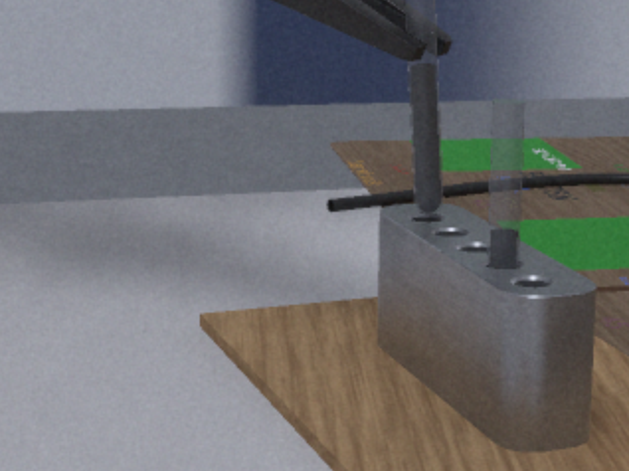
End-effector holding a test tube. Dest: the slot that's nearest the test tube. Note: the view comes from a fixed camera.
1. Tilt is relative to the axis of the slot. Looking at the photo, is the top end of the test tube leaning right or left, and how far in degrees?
Left, 4°
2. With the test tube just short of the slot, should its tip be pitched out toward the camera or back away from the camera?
Out toward the camera
